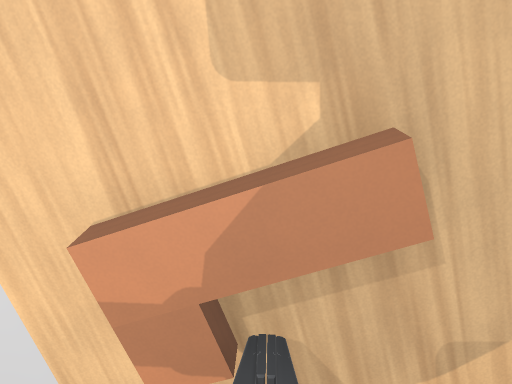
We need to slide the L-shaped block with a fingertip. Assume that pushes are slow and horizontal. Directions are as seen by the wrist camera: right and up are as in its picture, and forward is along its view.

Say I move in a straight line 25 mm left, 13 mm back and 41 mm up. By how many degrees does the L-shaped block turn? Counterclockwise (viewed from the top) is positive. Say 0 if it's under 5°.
-21

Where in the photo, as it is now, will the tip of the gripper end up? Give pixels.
(165, 199)

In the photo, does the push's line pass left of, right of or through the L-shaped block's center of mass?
Left of it

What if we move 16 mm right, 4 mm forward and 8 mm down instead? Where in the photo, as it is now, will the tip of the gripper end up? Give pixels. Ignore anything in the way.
(320, 368)
